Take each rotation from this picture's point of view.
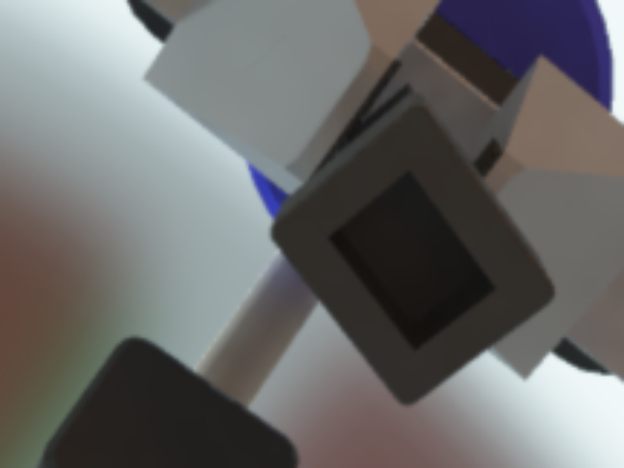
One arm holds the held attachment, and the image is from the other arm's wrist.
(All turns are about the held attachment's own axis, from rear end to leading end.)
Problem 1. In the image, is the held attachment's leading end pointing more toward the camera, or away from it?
Toward

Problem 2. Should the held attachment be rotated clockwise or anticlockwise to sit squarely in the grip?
Anticlockwise
